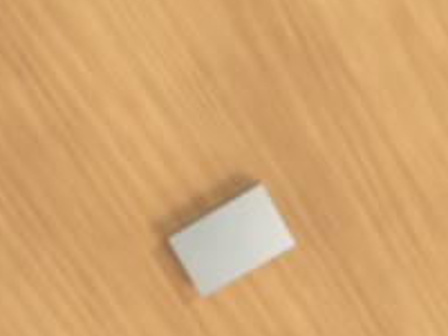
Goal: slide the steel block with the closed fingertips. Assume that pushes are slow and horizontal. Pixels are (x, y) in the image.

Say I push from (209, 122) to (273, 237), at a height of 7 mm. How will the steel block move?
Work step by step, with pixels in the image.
In the image, it goes mostly down.
The center of mass is at (230, 238).
The push's line passes right of the center of mass.
Pushing down, right of the center of mass, turns it clockwise.
Answer: It slides, and turns clockwise by about 50° (seen from above).
